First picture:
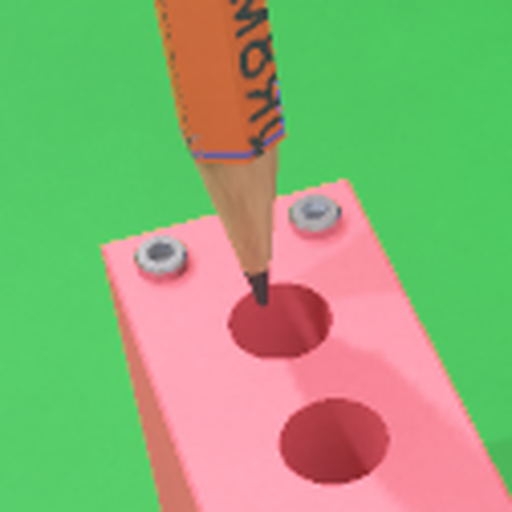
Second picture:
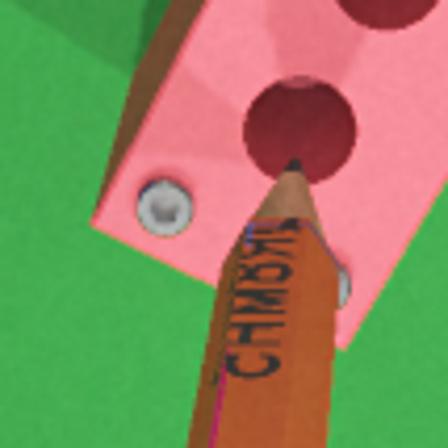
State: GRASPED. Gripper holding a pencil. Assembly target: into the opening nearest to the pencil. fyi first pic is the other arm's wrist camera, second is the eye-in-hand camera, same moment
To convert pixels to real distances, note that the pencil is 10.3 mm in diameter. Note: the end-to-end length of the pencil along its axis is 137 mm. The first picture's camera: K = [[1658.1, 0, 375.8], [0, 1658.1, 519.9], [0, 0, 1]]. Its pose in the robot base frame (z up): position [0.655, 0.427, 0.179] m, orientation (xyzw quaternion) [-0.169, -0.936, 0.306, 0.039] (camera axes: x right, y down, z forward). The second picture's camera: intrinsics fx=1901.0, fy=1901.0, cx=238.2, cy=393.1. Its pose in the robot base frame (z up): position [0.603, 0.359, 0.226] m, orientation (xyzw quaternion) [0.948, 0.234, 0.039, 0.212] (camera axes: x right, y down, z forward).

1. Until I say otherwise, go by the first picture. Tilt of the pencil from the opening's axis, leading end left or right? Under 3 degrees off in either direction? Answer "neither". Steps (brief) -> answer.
Leading end at [262, 303]
30 mm back along its center line: [217, 44]
If it were straight, that would be at [233, 69]
The difference has a component of 13.4 px left
At about 11.19 px/mm, that's 13.4 / 11.19 = 1.2 mm
Its back end leans asin(1.2 / 30) = 2° that way, so its leading end points right
Final answer: neither

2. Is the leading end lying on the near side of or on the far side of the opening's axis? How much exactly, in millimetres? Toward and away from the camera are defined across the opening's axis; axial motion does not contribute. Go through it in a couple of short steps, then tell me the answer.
The first picture: leading end at [262, 303], opening at [280, 321]
The second picture: leading end at [295, 162], opening at [300, 131]
Let g be the gap along the axis, d the offset away from the first picture's camera, and s the offset to the right in the first picture
s ≈ -1.6 mm
In the first picture it looks 2.0 mm out along the axis: 0.68 g + 0.73 d = 2.0
In the second picture it looks -0.5 mm across the axis (right is positive): -0.66 d - 0.75 s = -0.5
Solving: g = 0.2 mm, d = 2.6 mm
Final answer: far side, 2.6 mm

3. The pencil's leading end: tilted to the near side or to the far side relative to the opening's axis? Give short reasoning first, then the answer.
If it were straight, the pencil would be seen about 44° from end-on
It's seen about 52° from end-on
Its back end leans 52 - 44 = 8° to the far side, so its leading end points to the near side
Final answer: near side
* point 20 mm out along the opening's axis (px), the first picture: [263, 173]
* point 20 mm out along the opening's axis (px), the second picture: [300, 201]
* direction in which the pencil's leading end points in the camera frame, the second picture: [0.08, -0.53, 0.84]
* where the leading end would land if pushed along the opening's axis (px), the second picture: [295, 162]
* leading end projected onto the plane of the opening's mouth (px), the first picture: [262, 304]
